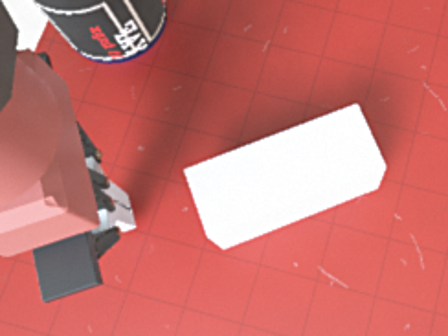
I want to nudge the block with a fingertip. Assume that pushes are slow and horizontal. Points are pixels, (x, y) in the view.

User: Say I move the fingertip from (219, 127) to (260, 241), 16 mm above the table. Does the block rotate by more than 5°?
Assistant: Yes.
